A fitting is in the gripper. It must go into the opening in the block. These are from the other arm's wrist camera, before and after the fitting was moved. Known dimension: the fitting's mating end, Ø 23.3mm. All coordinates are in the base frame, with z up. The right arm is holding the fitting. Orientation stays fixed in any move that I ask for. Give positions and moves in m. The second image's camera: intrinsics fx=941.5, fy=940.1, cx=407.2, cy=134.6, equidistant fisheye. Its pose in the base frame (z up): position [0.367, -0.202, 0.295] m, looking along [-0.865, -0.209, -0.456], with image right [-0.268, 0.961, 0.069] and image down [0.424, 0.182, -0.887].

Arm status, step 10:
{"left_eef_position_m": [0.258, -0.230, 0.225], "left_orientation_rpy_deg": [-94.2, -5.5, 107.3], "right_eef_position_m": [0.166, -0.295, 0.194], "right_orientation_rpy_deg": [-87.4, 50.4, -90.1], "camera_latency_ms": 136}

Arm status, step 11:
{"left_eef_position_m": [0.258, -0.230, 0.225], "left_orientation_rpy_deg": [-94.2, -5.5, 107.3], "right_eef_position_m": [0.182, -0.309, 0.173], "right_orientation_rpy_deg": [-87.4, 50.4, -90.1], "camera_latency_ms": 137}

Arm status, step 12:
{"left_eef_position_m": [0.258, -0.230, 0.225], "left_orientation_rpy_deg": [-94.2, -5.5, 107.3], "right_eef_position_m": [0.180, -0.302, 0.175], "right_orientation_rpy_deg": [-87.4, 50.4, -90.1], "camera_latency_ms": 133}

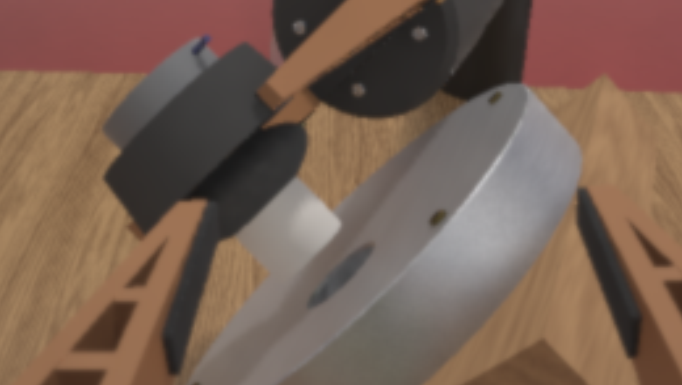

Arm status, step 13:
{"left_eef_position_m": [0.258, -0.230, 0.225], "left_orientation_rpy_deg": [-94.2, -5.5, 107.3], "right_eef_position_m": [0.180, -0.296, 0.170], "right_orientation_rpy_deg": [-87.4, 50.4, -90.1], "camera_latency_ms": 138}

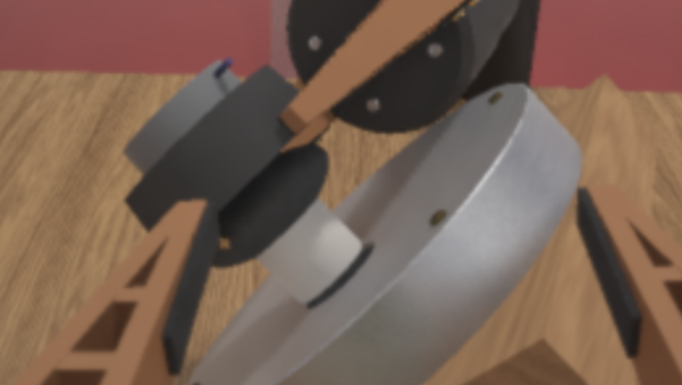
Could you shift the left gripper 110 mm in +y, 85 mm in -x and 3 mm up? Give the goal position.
[0.173, -0.120, 0.228]
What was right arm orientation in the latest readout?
[-87.4, 50.4, -90.1]
